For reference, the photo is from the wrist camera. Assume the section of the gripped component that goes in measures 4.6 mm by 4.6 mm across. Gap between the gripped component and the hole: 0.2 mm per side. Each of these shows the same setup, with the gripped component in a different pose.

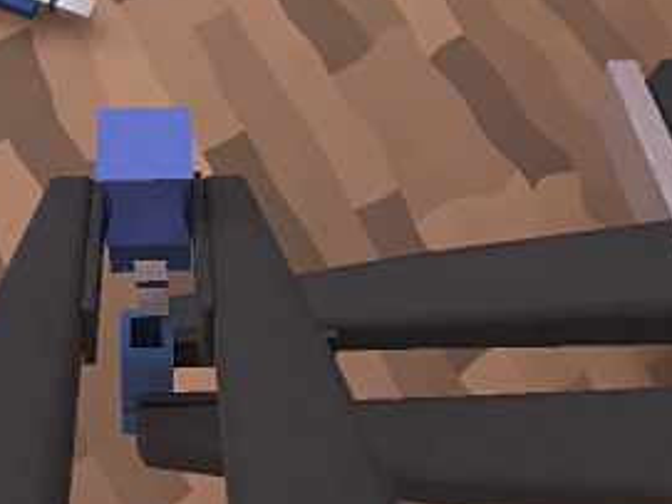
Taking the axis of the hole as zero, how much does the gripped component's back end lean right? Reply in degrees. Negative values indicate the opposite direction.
-1.8

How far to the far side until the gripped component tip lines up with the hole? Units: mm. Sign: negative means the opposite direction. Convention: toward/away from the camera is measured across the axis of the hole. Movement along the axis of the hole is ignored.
-3.4

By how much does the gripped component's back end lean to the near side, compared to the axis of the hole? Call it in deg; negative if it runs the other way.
4.3

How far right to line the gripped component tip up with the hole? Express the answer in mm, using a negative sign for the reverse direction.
-1.0
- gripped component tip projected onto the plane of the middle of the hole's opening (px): (153, 311)
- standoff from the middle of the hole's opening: 2.5 mm

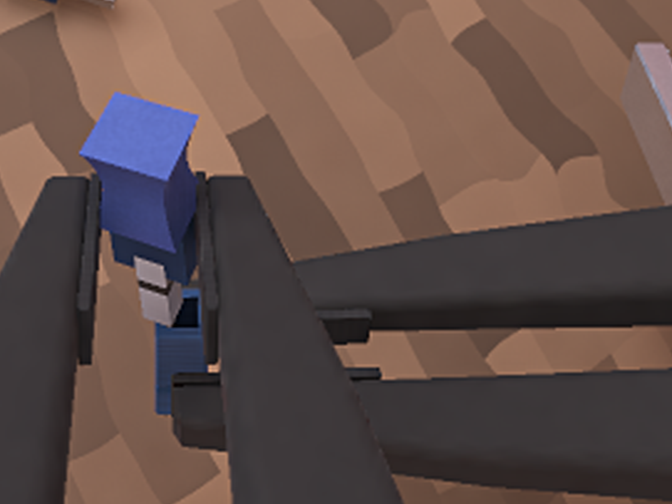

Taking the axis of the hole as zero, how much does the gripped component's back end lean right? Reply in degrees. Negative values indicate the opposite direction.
-4.8

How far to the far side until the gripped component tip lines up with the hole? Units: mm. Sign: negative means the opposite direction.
0.0

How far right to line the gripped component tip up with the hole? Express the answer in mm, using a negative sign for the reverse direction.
2.8
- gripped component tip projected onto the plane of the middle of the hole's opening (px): (163, 311)
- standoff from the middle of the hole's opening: 0.4 mm

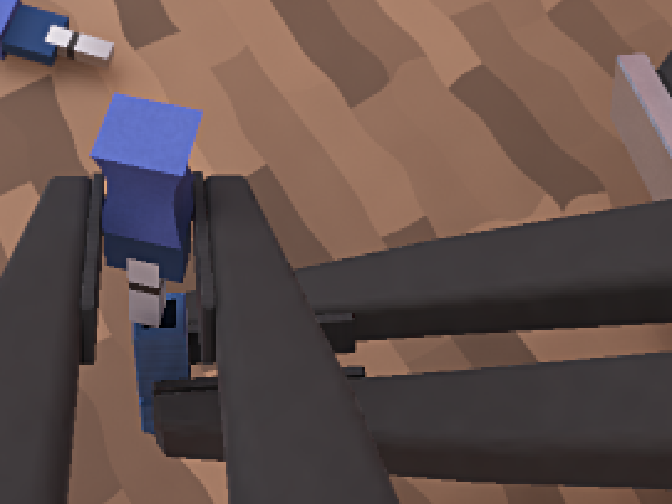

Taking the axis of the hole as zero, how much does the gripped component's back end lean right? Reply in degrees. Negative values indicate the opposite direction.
3.0

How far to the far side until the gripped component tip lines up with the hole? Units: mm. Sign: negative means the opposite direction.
-0.1

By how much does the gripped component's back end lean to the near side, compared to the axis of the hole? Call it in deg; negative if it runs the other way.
7.9

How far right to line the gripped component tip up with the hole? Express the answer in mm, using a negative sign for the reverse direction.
1.7
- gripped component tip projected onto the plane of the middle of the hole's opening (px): (148, 314)
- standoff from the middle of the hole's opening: 0.6 mm

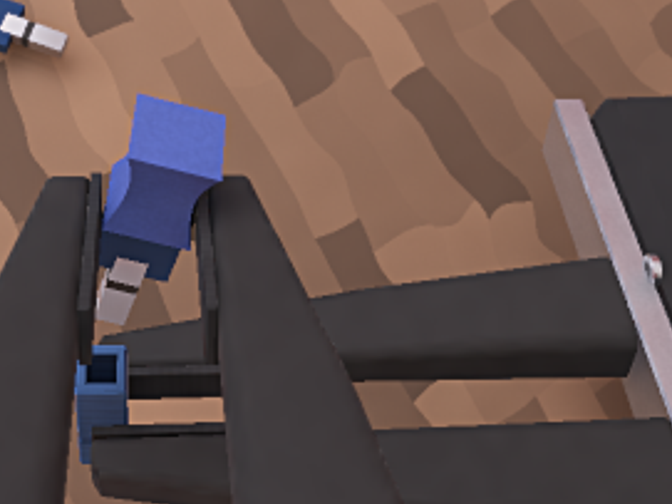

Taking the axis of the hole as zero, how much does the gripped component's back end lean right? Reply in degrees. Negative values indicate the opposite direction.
13.7

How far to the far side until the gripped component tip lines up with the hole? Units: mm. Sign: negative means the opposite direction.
0.1

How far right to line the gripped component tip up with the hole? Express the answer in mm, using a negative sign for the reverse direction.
-1.8
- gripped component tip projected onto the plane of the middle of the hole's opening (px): (112, 368)
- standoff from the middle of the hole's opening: 16.3 mm

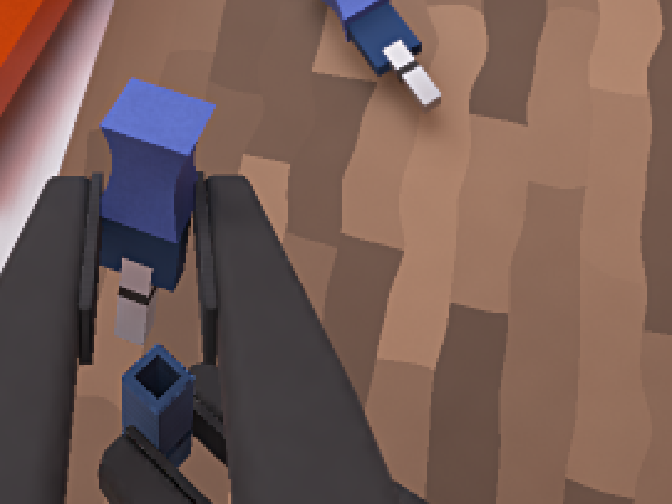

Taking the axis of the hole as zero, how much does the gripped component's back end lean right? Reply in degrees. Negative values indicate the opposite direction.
4.9

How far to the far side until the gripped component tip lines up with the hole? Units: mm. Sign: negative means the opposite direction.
-4.0

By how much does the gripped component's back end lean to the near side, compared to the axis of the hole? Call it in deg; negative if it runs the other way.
-8.8

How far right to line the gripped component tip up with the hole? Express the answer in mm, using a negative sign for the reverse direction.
3.5
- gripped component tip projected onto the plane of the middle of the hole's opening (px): (134, 351)
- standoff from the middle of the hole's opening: 5.8 mm

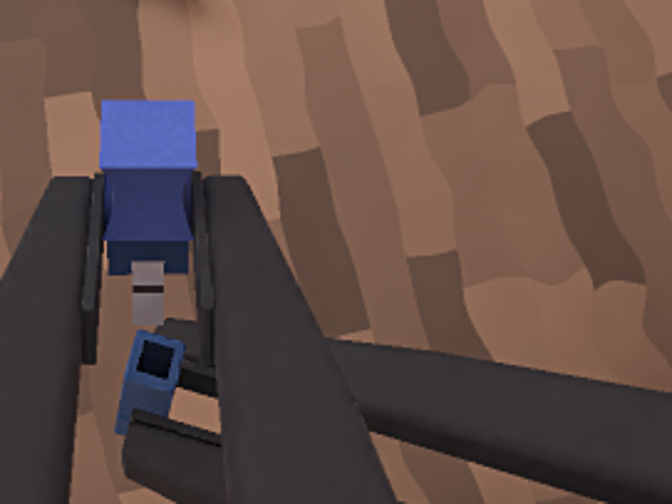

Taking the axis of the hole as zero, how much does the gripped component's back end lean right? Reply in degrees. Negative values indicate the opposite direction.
-6.6

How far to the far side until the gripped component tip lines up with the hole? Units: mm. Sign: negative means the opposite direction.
-2.6

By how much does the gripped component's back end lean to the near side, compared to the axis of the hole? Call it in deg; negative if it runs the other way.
-6.1

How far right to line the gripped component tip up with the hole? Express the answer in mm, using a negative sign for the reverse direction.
2.6
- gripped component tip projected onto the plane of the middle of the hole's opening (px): (142, 339)
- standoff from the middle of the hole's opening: 9.6 mm

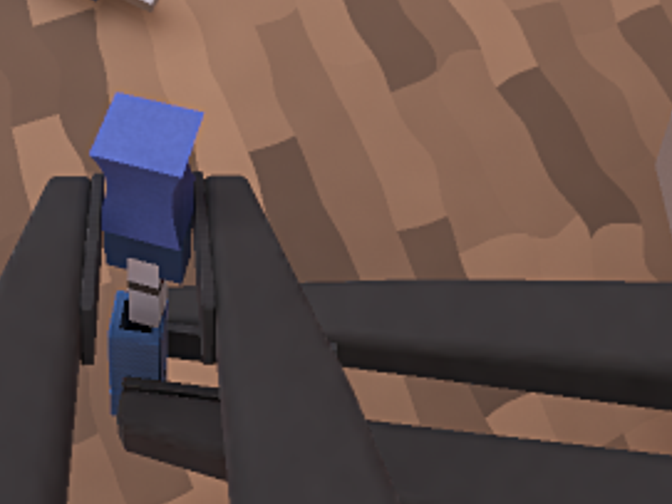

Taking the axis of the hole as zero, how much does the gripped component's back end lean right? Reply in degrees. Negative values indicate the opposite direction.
0.1

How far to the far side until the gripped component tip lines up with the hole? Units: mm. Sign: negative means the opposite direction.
-0.6

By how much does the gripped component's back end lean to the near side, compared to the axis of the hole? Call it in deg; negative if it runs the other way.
0.2

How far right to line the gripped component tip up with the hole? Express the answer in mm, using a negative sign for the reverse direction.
-1.5
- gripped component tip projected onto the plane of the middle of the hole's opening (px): (148, 312)
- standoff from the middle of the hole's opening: 0.2 mm

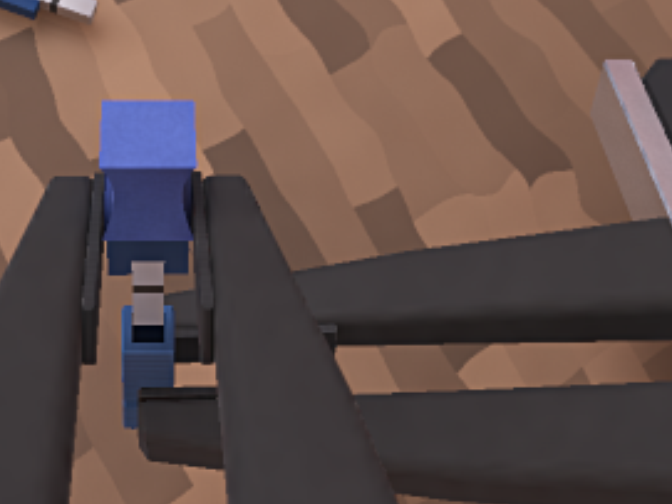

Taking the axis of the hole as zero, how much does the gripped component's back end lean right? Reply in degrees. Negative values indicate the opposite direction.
0.0

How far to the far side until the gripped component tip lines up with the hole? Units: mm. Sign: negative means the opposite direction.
0.0

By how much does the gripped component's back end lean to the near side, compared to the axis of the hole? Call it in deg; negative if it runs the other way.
0.0

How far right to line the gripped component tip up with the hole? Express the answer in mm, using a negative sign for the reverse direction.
0.0
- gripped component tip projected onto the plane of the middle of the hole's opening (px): (148, 327)
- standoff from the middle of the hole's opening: 4.3 mm
